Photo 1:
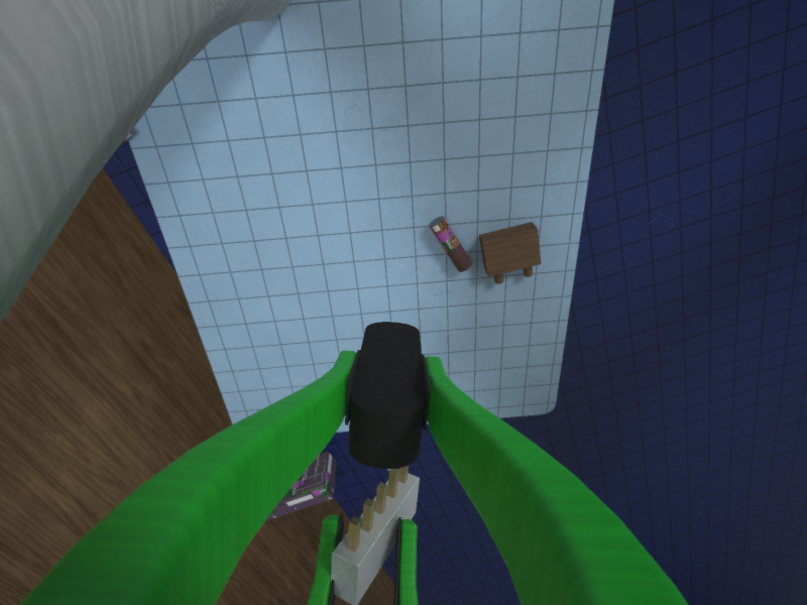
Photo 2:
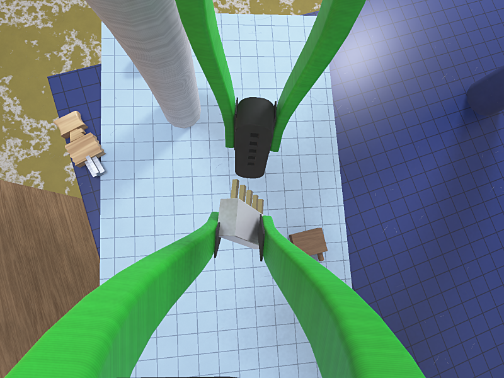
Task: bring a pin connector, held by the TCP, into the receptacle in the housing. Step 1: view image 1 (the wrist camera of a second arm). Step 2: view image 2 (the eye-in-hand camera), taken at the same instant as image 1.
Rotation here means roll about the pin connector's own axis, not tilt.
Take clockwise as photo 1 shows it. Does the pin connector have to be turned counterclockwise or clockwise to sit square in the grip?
counterclockwise
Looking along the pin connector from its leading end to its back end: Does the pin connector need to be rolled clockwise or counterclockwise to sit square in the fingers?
counterclockwise
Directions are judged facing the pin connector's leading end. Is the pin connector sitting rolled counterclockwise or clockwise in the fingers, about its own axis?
clockwise
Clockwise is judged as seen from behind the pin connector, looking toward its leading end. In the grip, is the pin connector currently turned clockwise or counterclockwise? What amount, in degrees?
counterclockwise, 26°
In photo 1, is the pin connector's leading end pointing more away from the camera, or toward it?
toward
